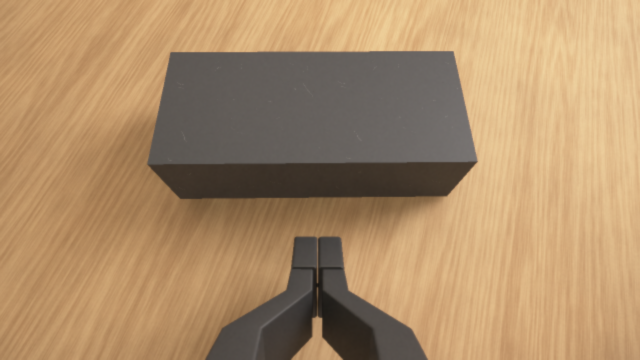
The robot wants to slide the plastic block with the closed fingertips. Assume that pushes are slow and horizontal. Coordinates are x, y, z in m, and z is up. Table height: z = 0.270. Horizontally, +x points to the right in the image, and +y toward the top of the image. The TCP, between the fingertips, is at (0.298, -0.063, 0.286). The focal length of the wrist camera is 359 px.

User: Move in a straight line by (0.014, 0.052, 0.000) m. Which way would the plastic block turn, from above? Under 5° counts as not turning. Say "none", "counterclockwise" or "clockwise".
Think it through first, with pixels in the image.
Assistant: The push goes from (317, 261) to (346, 150).
In the image, it goes mostly up.
The center of mass is at (313, 126).
The push's line passes right of the center of mass.
Pushing up, right of the center of mass, turns it counterclockwise.
Answer: counterclockwise
